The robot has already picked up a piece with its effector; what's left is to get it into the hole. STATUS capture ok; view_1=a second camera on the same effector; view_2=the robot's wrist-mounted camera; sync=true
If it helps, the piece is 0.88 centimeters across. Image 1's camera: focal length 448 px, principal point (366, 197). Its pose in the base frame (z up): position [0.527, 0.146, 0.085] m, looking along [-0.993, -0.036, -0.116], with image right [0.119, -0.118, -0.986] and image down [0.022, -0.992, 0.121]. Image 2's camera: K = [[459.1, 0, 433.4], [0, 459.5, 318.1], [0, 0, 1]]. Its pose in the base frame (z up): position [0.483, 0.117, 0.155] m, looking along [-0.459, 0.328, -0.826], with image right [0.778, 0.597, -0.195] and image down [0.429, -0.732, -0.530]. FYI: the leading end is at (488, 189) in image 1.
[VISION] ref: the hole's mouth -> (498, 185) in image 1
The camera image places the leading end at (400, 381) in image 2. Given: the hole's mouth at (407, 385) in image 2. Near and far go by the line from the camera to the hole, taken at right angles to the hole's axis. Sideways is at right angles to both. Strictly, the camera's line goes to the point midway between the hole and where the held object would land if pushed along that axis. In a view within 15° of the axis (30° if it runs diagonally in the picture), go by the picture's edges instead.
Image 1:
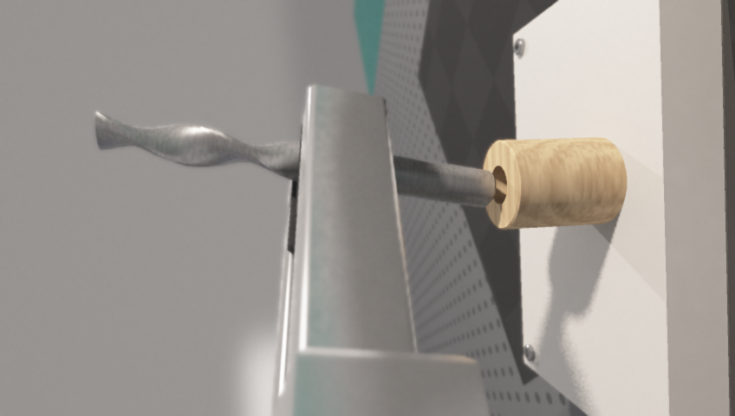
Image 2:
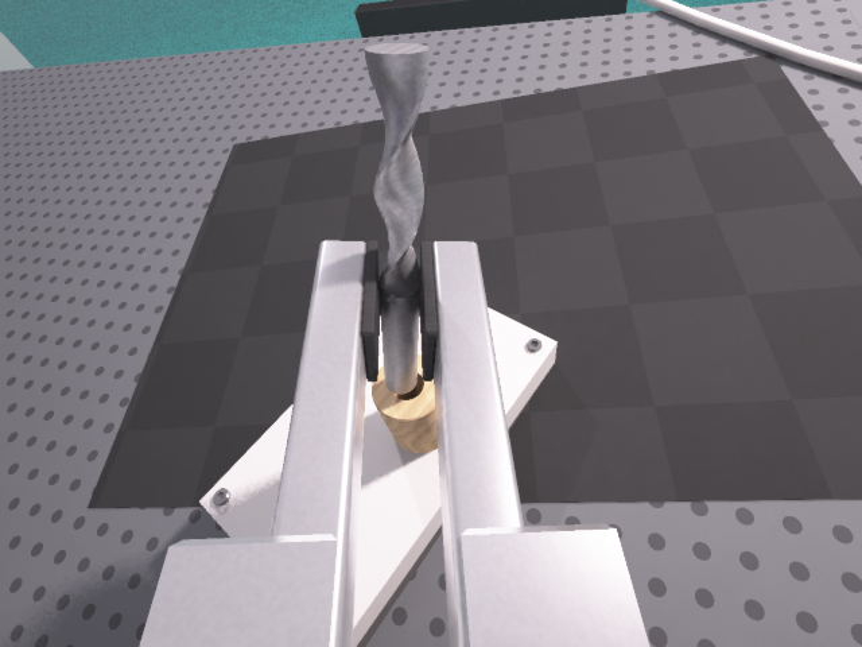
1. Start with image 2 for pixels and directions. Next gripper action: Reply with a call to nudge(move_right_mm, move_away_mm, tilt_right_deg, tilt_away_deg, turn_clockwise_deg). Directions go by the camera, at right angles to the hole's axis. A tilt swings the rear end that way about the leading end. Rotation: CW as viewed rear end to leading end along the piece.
nudge(1.4, -0.6, -12, 0, 0)

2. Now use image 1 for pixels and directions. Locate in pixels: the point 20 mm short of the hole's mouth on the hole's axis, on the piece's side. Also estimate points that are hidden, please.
(414, 188)

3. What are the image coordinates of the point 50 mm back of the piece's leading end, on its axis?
(273, 157)

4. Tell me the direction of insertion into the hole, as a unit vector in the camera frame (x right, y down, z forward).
[0.99, -0.05, 0.12]

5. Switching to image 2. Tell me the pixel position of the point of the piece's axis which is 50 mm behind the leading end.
(399, 239)

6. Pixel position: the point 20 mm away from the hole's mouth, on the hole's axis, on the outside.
(391, 346)

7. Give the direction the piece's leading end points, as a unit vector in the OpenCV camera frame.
[-0.05, 0.65, 0.76]

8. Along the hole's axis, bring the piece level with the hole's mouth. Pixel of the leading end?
(402, 385)

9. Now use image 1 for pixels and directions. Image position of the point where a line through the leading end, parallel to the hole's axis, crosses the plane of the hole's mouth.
(496, 189)
